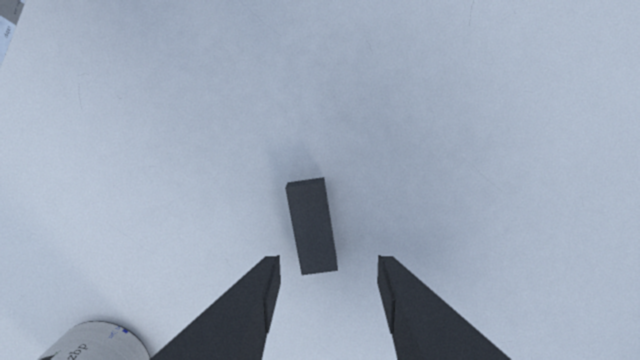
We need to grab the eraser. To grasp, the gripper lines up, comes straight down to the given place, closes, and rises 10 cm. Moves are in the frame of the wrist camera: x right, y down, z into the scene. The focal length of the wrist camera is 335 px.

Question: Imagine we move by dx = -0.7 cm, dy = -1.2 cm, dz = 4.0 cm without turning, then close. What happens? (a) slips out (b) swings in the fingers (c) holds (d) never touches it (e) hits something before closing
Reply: d
